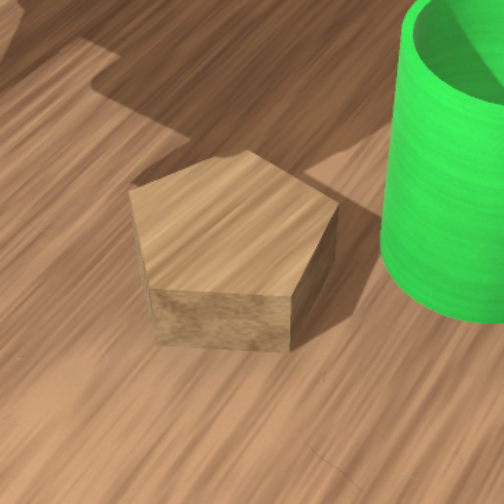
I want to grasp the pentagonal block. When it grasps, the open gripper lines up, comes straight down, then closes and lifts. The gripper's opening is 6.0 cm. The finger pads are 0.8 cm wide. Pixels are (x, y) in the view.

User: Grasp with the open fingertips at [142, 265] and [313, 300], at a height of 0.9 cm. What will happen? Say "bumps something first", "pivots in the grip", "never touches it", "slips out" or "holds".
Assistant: bumps something first
